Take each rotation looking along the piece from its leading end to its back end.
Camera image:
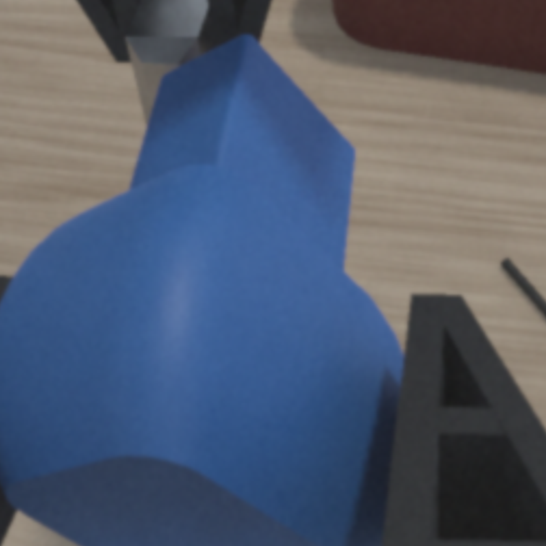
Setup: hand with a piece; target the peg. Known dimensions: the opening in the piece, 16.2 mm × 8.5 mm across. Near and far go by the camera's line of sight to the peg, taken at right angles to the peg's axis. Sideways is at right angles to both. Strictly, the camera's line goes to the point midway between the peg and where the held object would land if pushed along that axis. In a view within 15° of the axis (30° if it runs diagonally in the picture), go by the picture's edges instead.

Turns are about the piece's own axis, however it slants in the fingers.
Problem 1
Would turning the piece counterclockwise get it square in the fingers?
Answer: yes
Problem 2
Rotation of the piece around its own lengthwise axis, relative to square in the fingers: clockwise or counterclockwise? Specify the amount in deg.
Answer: 30 degrees clockwise
